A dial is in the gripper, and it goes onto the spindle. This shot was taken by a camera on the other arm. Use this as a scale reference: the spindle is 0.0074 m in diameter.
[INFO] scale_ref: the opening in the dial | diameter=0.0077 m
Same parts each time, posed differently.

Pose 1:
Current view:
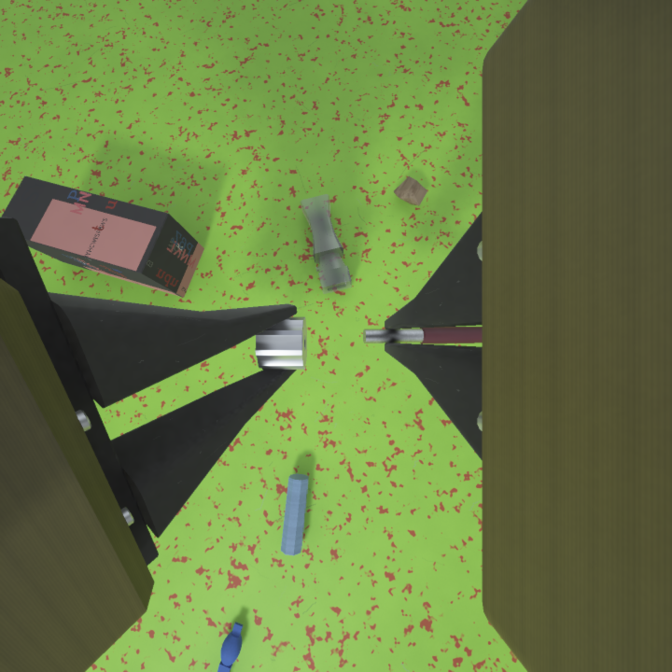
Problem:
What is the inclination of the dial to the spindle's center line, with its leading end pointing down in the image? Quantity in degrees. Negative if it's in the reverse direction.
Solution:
0.9
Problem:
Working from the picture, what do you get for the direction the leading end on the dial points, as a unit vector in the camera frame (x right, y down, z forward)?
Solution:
[1.00, 0.00, 0.02]

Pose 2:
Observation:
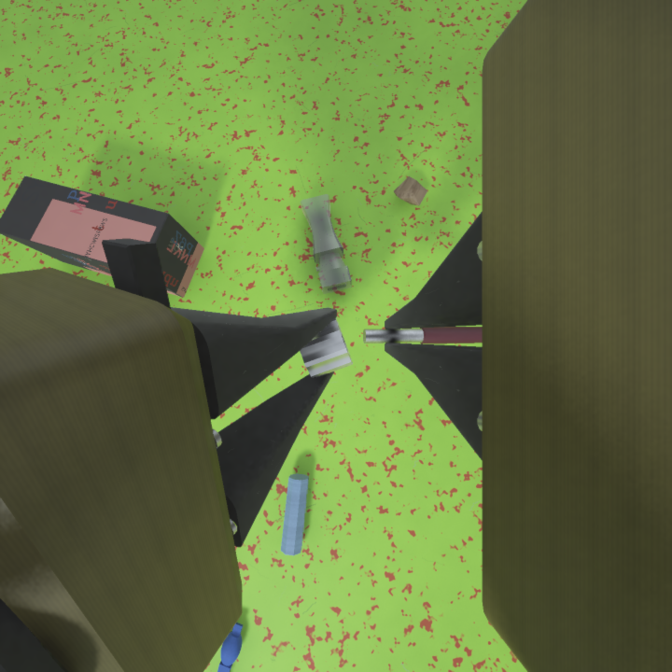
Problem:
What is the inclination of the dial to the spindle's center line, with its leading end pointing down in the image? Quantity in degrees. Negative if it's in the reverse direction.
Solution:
-19.4
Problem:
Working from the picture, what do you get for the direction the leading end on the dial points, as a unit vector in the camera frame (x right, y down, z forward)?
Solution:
[0.94, -0.35, -0.04]

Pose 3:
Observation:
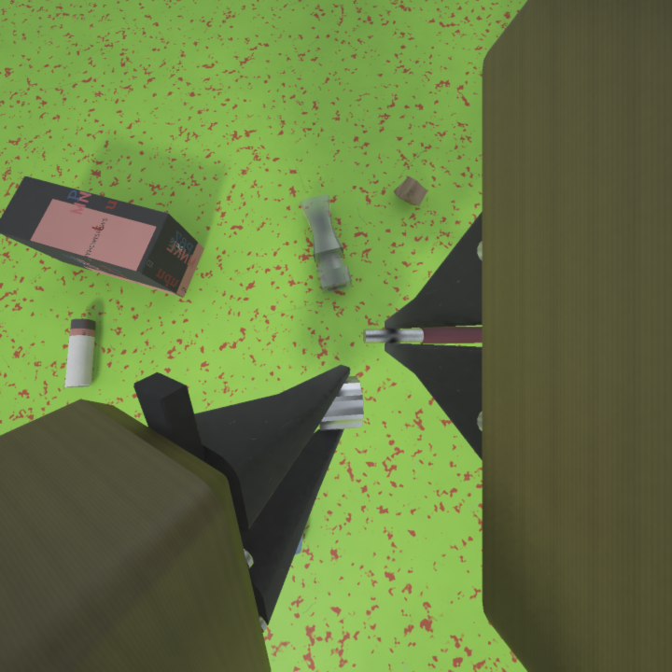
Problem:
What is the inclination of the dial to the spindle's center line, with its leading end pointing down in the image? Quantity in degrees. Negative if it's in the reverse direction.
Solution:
-1.7
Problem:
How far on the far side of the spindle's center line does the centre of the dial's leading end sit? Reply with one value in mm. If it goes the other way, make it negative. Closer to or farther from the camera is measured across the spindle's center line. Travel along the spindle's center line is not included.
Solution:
9.3
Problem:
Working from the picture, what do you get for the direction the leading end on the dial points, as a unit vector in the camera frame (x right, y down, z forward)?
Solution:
[0.99, -0.04, 0.11]

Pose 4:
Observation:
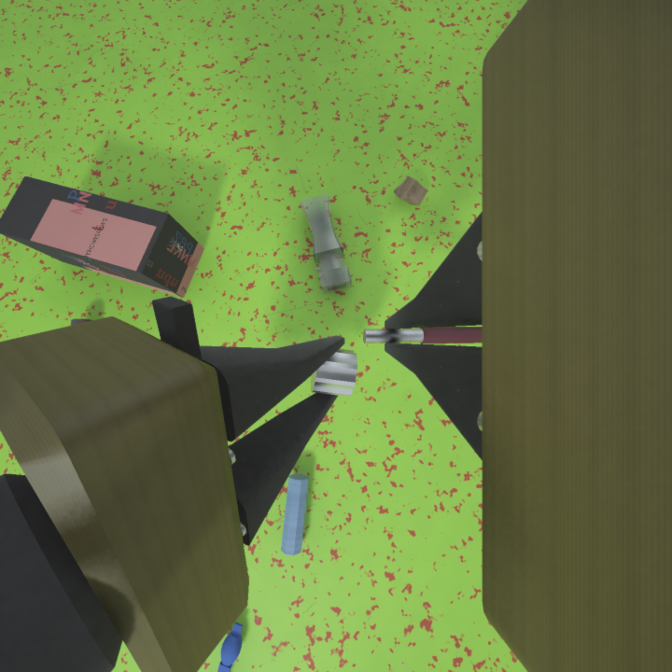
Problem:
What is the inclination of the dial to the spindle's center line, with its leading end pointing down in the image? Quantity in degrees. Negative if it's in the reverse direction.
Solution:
9.0
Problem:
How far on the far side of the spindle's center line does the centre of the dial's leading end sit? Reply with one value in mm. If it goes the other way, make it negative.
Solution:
20.6
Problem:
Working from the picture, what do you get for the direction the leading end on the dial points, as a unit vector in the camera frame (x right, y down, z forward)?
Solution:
[0.98, 0.15, 0.16]

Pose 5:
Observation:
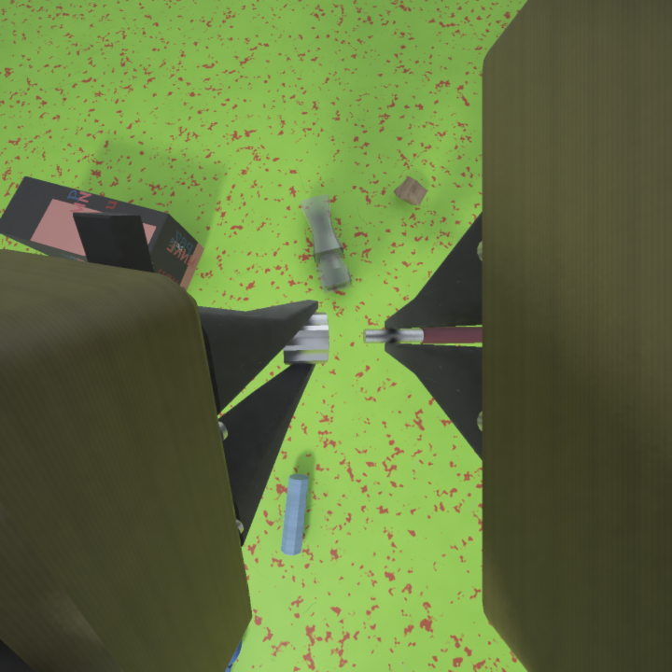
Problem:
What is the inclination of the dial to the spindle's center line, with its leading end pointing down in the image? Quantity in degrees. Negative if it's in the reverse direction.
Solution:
-0.5
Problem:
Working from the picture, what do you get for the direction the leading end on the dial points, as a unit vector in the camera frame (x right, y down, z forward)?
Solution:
[0.99, -0.02, 0.14]

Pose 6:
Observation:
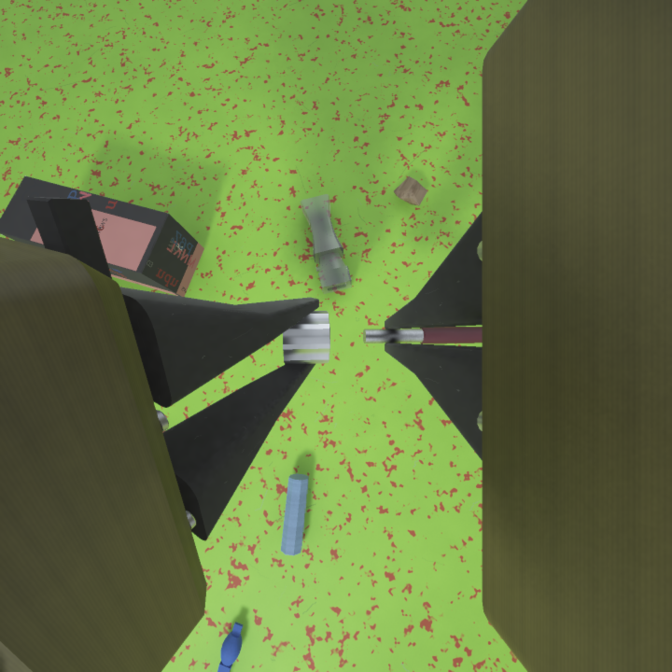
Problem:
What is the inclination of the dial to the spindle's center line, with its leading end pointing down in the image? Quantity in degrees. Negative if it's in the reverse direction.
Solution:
0.0
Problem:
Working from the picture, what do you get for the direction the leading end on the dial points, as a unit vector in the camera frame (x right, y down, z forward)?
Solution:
[0.99, -0.01, 0.13]

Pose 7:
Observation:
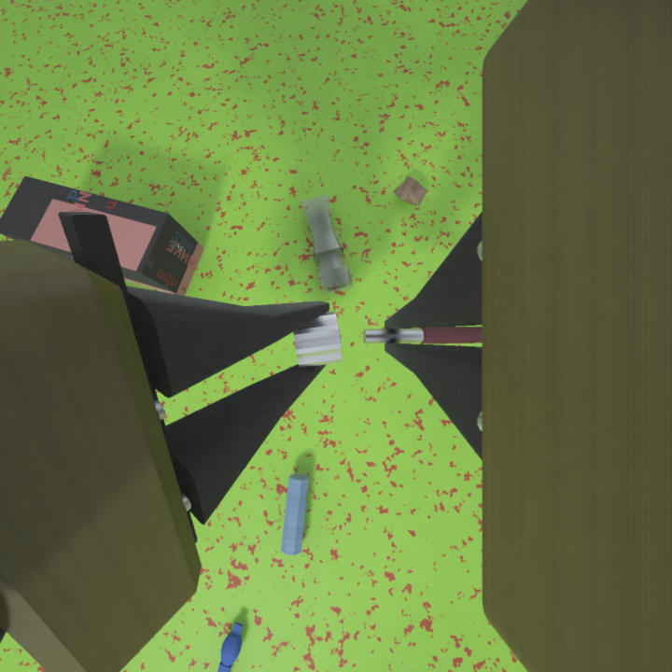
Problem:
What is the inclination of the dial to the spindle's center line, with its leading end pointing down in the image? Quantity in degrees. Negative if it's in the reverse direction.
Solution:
-7.1
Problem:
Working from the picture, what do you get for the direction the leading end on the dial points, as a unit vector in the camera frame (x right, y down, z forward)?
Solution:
[0.99, -0.14, 0.08]

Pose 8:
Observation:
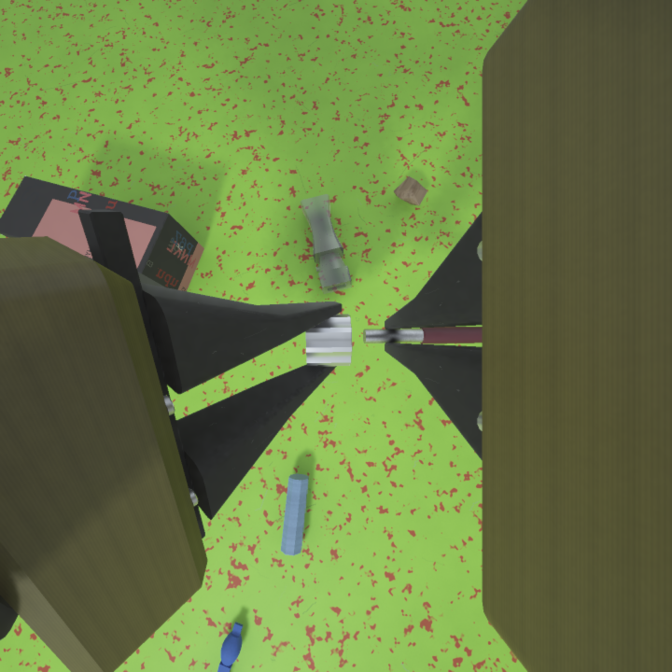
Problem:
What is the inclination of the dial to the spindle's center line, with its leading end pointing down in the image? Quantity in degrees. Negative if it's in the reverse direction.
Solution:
0.0
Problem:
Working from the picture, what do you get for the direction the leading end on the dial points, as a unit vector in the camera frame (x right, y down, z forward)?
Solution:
[1.00, -0.01, 0.04]
